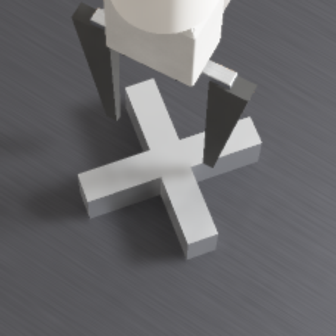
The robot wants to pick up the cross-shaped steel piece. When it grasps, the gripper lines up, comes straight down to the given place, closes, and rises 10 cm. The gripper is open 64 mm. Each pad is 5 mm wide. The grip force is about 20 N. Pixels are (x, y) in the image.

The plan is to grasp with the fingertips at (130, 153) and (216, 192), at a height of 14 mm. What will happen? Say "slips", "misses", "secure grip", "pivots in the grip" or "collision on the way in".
secure grip
